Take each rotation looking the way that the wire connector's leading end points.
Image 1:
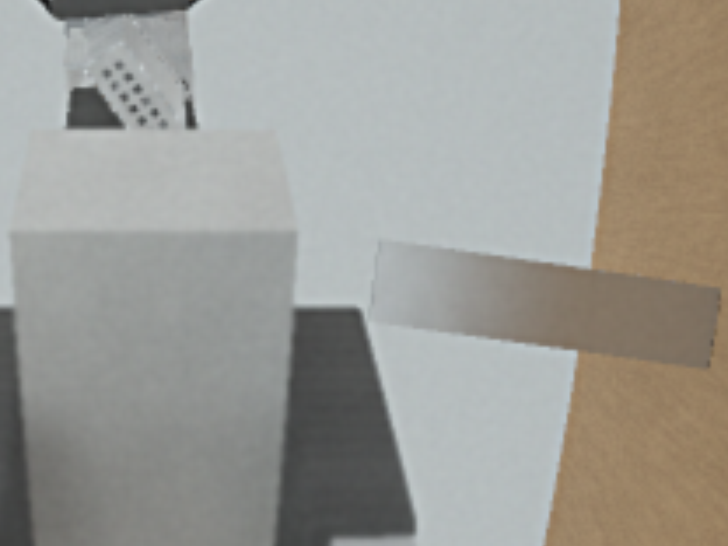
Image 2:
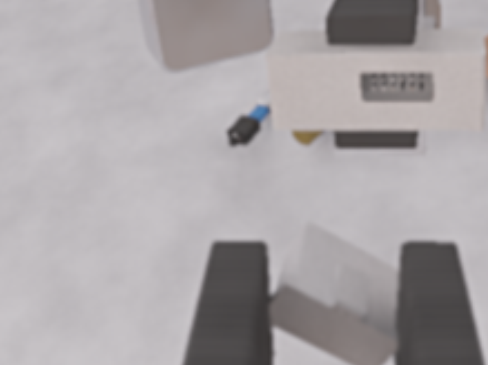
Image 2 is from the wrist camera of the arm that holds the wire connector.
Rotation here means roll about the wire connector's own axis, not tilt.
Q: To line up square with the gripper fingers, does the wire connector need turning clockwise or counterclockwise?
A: Counterclockwise
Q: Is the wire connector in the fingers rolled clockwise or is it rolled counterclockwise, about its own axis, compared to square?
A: Clockwise
